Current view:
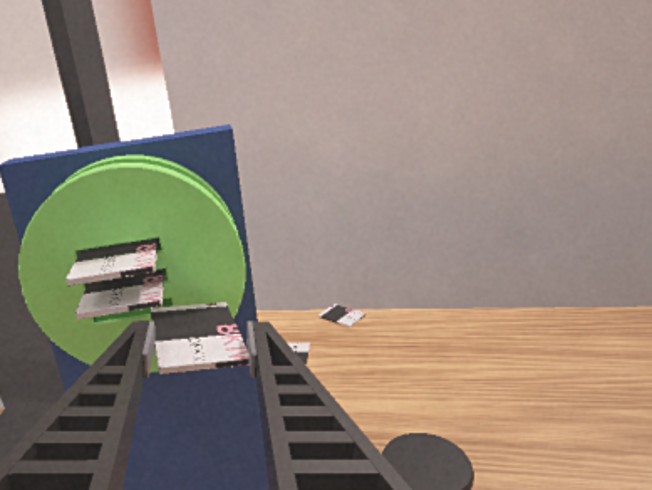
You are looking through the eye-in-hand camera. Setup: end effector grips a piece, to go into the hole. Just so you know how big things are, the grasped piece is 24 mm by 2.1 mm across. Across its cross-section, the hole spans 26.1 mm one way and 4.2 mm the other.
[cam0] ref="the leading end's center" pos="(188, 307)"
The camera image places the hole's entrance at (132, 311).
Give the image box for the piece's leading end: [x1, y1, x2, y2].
[150, 301, 225, 313]
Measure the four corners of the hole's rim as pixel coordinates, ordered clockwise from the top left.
(90, 311), (171, 298), (173, 310), (93, 323)
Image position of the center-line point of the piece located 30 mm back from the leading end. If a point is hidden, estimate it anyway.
(204, 361)
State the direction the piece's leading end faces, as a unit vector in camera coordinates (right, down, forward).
[-0.19, -0.37, 0.91]
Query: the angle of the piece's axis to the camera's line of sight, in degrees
29°
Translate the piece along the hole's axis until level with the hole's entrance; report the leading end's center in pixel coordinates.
(188, 302)
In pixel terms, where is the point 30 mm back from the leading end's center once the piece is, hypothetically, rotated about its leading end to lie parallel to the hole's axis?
(190, 359)
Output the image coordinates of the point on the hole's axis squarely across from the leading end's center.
(131, 316)
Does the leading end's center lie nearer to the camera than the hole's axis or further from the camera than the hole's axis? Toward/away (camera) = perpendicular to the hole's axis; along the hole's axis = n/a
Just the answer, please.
Nearer
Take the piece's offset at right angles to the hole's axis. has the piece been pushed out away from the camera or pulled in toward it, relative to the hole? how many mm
pulled in toward the camera, 5 mm
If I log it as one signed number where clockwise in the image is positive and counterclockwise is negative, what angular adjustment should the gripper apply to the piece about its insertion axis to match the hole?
-8°
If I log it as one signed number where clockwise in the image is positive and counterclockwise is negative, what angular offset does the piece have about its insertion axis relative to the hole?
8°
